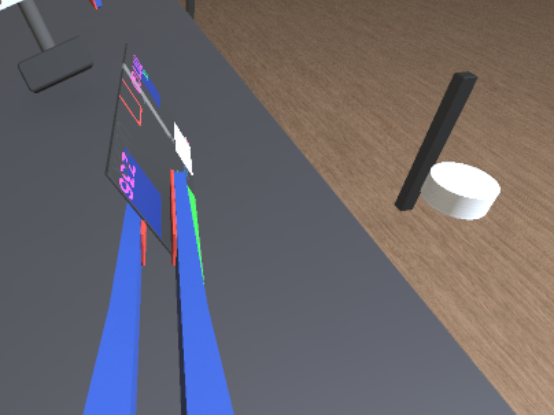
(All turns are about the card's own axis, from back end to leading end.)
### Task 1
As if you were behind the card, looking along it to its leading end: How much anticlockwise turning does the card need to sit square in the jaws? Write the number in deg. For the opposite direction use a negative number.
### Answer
-30

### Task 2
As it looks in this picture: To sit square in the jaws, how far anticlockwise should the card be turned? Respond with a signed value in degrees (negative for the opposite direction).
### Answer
-30
